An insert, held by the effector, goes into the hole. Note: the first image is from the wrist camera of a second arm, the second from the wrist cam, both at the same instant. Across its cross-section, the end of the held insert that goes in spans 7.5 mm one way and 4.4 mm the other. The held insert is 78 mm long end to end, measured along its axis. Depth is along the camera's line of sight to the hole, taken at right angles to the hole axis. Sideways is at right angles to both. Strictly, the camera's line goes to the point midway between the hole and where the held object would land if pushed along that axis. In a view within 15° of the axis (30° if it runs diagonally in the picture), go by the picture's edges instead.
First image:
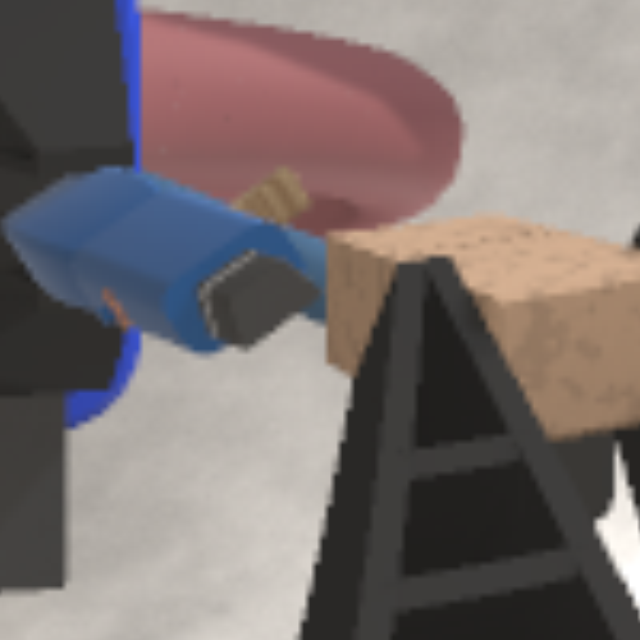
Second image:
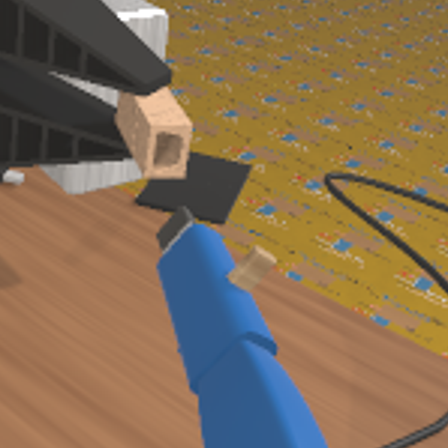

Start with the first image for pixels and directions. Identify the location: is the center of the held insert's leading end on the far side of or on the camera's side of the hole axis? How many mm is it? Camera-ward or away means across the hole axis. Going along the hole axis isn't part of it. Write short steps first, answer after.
Tip at [270, 301], hole at [412, 288]
Gap along the axis ≈ 22.0 mm
Pushed straight in, it lands at [374, 356]
Its miss has a component of 1.4 px towards the camera
Scale that way ≈ 13.95 px/mm
Offset = 1.4 / 13.95 = 0.1 mm
Answer: camera's side, 0.1 mm
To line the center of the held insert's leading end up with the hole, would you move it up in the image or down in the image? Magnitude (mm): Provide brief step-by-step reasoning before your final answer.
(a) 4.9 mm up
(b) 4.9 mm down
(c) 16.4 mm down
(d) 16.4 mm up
Tip at [270, 301], hole at [412, 288]
Gap along the axis ≈ 22.0 mm
Pushed straight in, it lands at [374, 356]
Its miss has a component of 77.9 px down in the image
Scale that way ≈ 15.88 px/mm
Offset = 77.9 / 15.88 = 4.9 mm
Answer: a
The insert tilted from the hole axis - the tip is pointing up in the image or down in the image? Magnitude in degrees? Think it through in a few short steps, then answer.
Tip at [270, 301]
50 mm back along its center line: [109, 240]
If it were straight, that would be at [118, 218]
The difference has a component of 24.2 px down in the image
At about 10.05 px/mm, that's 24.2 / 10.05 = 2.4 mm
Its back end leans asin(2.4 / 50) = 3° that way, so its tip points up in the image
Answer: up, 3°
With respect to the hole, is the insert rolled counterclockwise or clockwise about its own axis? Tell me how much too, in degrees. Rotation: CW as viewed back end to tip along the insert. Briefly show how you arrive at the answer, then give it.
Across its tip, its midline runs from [230, 330] to [310, 272]
Matched to the hole, that would run from [222, 306] to [317, 296]
So it's rolled about 31° clockwise
Answer: clockwise, 31°
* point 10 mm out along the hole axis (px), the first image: [358, 266]
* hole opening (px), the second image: [168, 152]
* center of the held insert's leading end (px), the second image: [177, 224]
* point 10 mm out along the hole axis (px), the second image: [182, 177]
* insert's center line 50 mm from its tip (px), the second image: [258, 435]
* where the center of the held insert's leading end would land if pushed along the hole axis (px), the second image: [146, 164]
